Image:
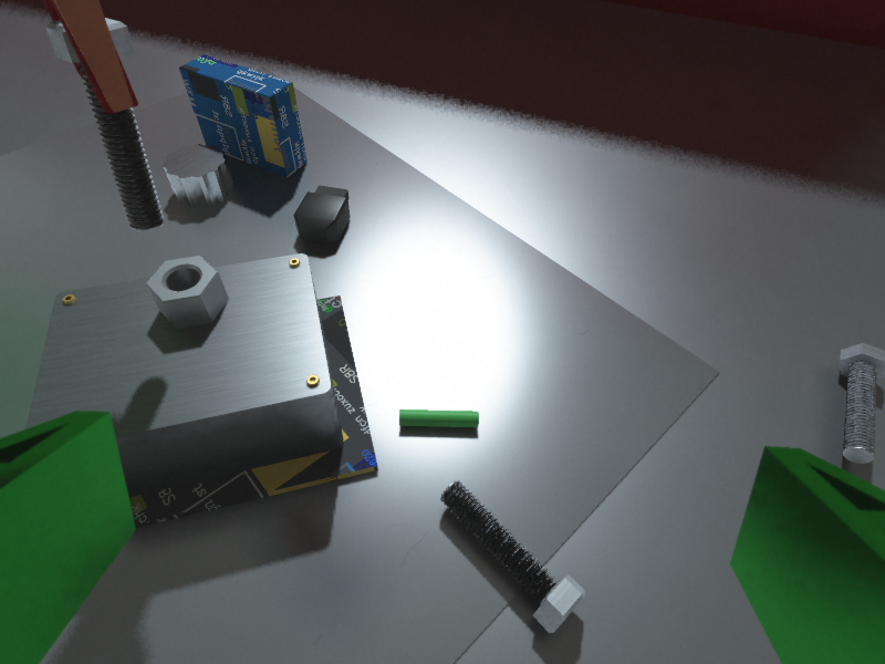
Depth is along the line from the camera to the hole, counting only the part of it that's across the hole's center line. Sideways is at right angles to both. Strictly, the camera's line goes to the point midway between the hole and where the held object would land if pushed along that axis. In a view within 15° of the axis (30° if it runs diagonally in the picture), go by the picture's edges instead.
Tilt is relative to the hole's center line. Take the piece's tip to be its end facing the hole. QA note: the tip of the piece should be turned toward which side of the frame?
Right
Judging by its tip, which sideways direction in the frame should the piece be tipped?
Right
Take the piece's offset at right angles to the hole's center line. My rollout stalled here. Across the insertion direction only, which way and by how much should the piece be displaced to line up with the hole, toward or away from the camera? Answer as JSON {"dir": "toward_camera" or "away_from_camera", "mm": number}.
{"dir": "away_from_camera", "mm": 2}
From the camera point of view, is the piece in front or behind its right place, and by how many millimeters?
In front, 2 mm
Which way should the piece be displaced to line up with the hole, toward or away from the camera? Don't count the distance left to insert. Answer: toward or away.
away
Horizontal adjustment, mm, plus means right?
2 mm
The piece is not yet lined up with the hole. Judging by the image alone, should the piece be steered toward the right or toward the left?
Toward the right
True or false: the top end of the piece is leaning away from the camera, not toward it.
True
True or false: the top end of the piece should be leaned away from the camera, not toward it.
False
